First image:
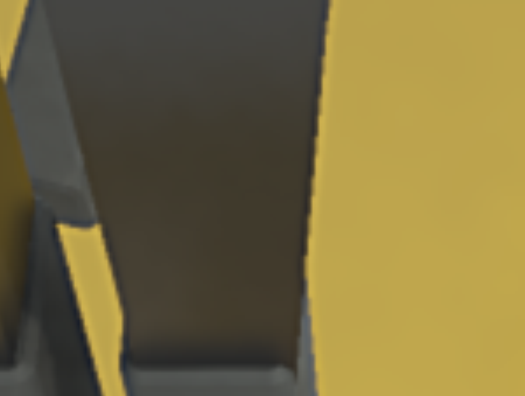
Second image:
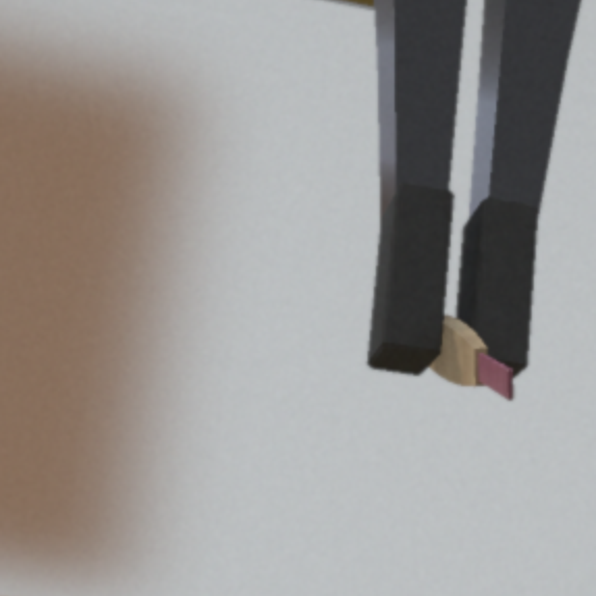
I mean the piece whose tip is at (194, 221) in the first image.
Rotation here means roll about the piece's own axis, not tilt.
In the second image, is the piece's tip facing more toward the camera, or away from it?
toward
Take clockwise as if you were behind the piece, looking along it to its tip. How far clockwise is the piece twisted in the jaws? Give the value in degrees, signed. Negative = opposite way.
13
